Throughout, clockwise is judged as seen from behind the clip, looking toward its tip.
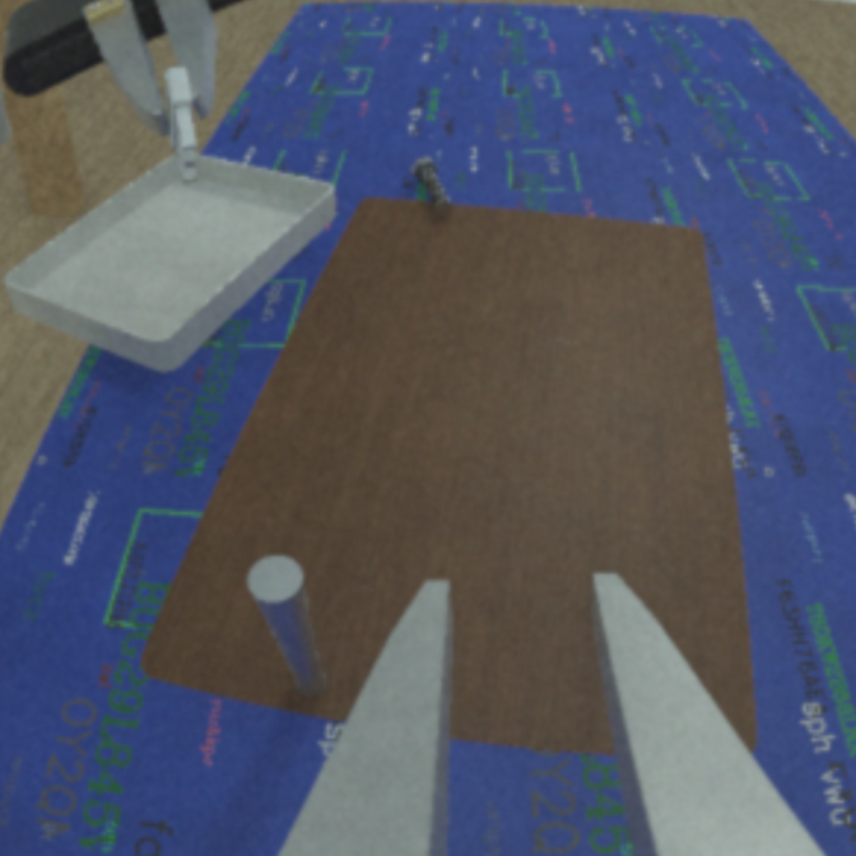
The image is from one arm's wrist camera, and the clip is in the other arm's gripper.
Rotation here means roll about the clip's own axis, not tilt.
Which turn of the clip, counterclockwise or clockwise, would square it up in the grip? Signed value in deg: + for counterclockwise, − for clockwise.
-18
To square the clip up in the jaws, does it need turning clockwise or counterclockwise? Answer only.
clockwise
